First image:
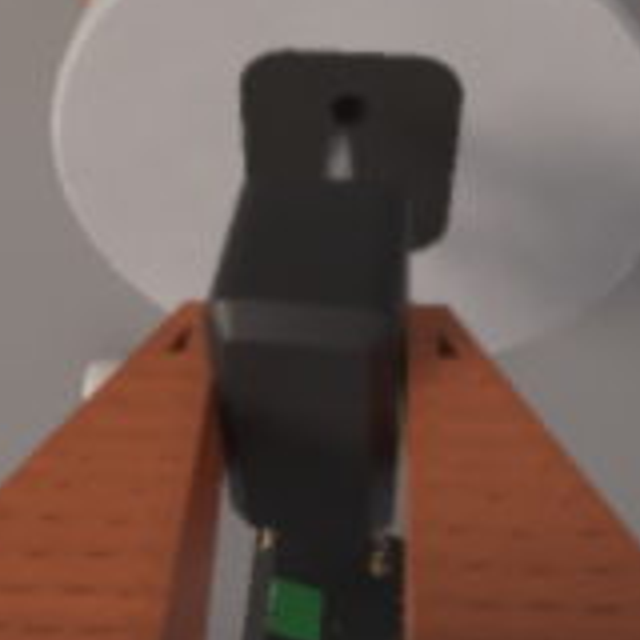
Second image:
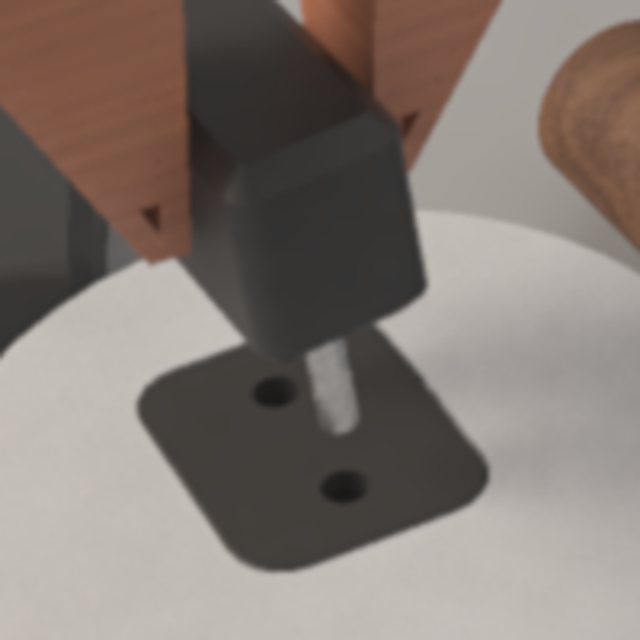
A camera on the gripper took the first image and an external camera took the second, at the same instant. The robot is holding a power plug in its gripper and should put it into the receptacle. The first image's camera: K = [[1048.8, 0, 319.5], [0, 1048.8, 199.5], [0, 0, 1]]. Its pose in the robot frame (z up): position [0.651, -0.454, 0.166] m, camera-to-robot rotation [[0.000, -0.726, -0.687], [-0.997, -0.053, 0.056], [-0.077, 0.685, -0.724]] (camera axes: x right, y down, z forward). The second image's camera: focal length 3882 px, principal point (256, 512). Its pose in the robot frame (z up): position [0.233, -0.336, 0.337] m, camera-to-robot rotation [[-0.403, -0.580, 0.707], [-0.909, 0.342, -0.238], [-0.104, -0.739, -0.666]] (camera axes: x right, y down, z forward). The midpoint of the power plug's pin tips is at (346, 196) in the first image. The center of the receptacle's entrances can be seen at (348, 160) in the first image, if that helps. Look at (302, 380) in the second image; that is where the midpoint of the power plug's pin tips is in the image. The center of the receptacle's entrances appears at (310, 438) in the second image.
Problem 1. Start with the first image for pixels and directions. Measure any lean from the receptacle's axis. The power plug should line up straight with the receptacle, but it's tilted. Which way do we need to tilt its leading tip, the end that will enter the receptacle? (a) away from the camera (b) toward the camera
b

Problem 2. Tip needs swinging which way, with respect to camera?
Toward the camera.

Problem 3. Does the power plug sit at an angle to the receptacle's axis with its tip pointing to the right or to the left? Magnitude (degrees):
3° right

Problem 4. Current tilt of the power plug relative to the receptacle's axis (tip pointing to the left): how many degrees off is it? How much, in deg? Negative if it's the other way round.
-3
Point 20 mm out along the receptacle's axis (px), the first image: (340, 257)
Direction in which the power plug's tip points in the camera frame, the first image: [0.13, -0.65, 0.75]
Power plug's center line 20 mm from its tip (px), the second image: (272, 239)
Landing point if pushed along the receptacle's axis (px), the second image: (309, 436)
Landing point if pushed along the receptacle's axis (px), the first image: (349, 158)

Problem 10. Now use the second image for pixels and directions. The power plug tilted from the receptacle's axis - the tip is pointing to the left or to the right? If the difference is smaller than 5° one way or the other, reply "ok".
ok

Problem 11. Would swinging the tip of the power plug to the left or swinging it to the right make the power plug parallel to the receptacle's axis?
Left
